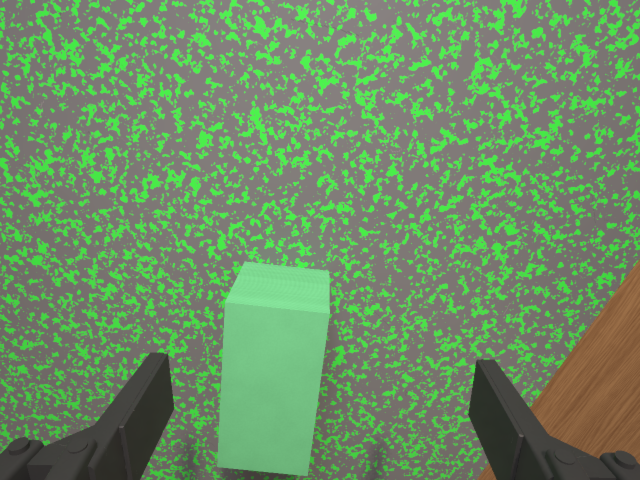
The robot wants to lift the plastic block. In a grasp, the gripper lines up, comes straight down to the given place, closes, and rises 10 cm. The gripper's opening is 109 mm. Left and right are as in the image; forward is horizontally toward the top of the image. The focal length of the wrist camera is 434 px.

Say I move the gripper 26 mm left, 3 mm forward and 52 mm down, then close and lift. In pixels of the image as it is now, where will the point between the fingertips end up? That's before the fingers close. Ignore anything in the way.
(267, 308)

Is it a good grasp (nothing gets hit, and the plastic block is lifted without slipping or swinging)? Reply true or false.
true

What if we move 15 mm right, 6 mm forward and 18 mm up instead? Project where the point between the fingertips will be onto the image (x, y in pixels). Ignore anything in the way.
(368, 405)

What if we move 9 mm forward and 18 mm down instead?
(321, 336)
